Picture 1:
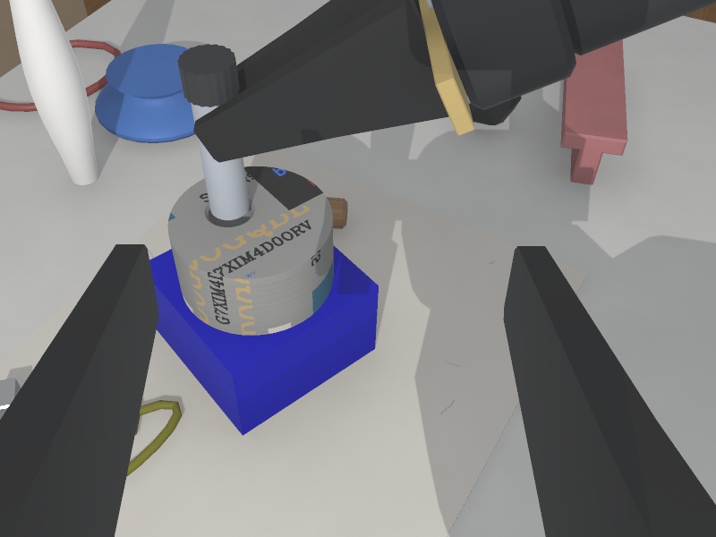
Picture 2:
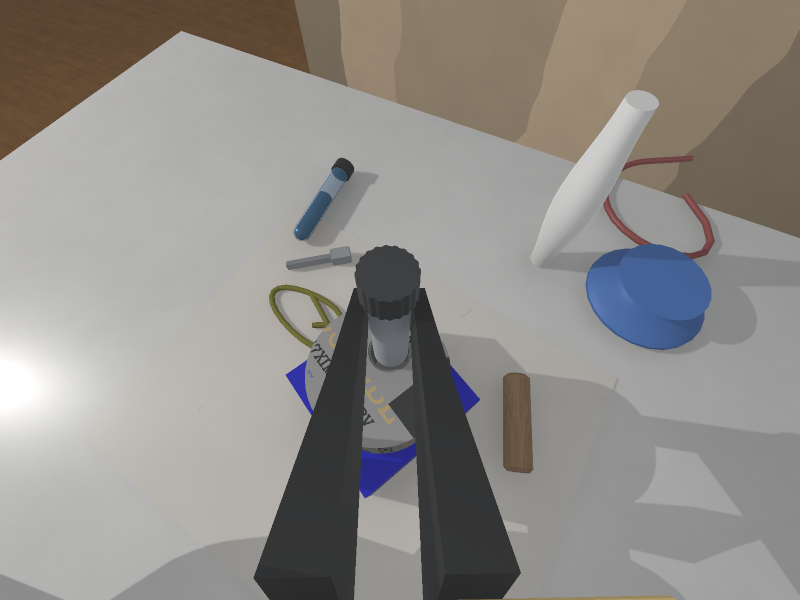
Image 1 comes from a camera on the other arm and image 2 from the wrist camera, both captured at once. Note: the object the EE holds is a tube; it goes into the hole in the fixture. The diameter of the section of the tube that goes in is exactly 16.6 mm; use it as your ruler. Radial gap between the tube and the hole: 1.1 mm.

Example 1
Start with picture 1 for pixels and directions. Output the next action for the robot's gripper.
It's lined up and straight, so push it straight in.
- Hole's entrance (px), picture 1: [229, 210]
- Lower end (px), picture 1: [230, 208]
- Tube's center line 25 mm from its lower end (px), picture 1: [222, 162]
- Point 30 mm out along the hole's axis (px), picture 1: [222, 154]
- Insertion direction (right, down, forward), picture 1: [-0.02, 0.68, 0.73]
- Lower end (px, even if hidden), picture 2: [391, 350]
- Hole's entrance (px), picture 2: [389, 350]
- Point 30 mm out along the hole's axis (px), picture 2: [388, 327]
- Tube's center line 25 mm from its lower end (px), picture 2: [390, 331]
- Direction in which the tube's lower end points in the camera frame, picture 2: [-0.01, 0.46, 0.89]
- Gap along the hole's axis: 0.0003 m
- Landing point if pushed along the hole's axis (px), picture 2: [391, 351]
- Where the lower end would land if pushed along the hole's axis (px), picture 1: [230, 209]
